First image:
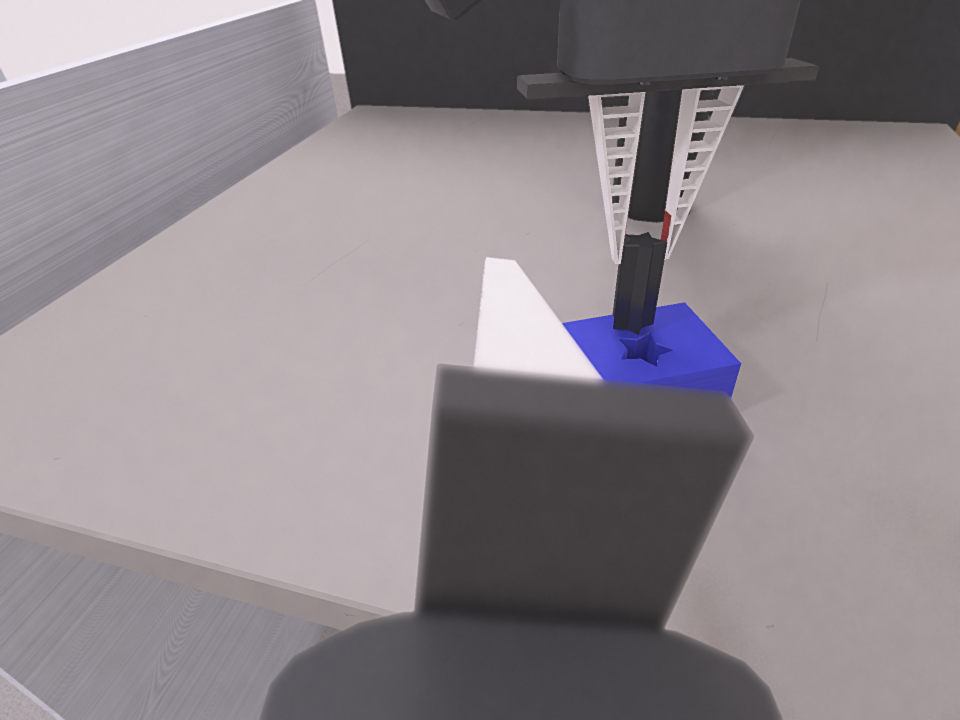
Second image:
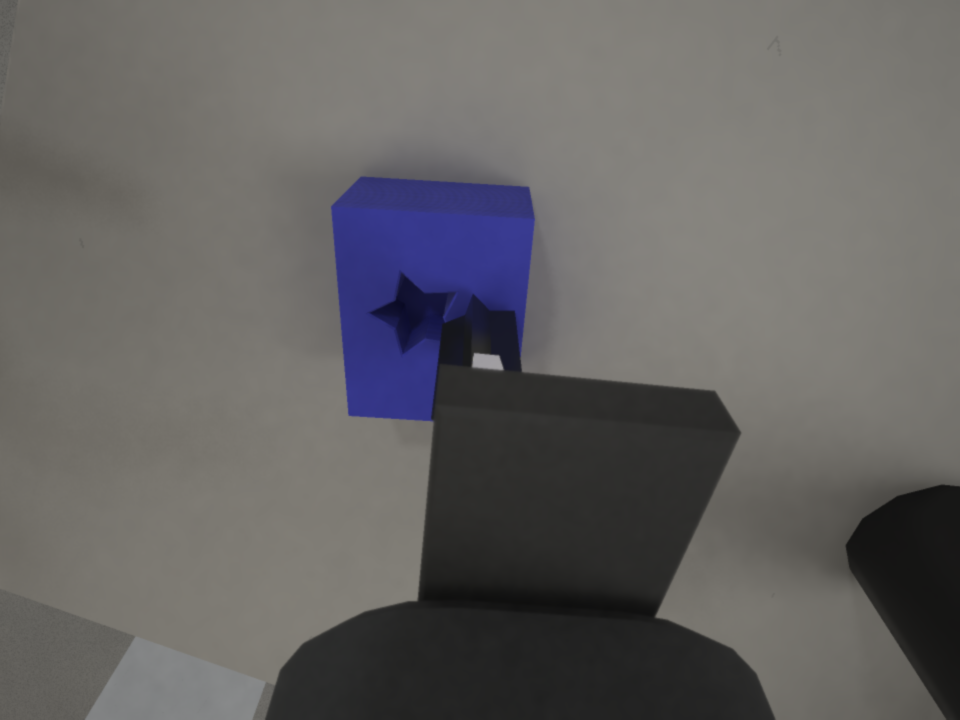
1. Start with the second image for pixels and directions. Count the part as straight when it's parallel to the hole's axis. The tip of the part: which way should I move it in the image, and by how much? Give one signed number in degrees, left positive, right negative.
-2°

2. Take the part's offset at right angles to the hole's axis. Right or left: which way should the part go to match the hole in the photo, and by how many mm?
Left, 21.4 mm

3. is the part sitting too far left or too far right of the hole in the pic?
too far right

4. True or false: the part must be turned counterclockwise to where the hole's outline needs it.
True

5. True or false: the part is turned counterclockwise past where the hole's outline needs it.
False

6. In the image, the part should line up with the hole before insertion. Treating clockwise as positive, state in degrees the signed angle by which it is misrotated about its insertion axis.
+4°
